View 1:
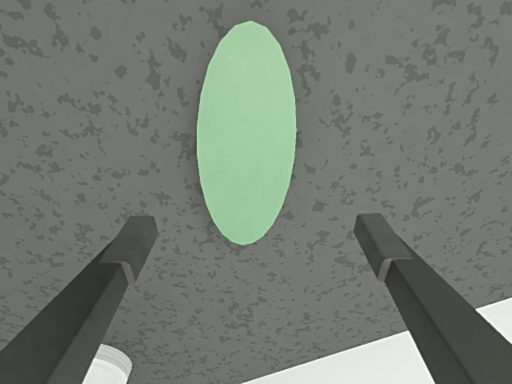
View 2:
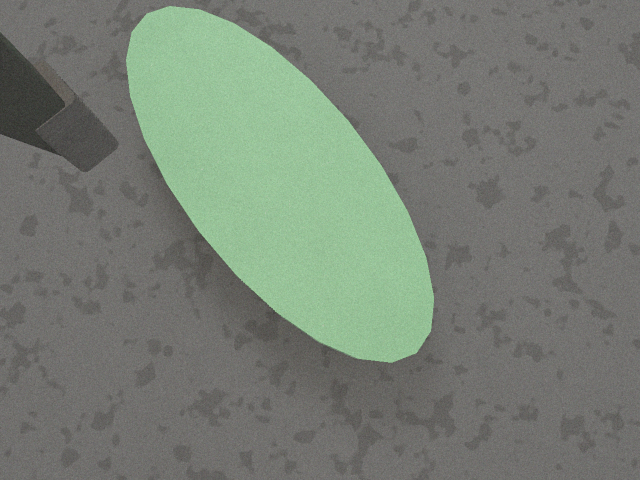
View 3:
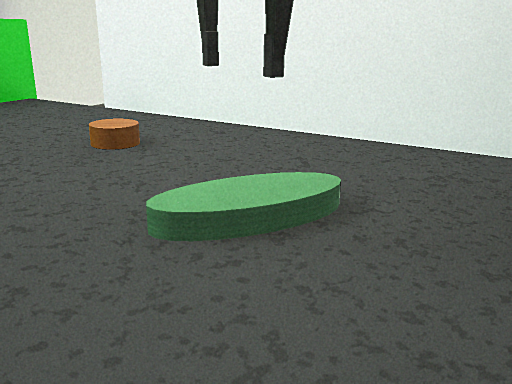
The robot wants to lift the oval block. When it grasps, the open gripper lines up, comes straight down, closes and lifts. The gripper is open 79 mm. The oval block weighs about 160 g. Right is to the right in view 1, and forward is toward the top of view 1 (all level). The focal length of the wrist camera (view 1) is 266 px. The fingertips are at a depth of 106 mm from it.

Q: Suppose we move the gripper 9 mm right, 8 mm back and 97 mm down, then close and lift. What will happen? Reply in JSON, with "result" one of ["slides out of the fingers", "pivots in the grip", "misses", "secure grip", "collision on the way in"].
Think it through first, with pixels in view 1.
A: Open fingertips: (212, 152) and (320, 150)
Their height above the table: 11 mm
Way in: a finger hits the oval block at (209, 151).
Answer: {"result": "collision on the way in"}
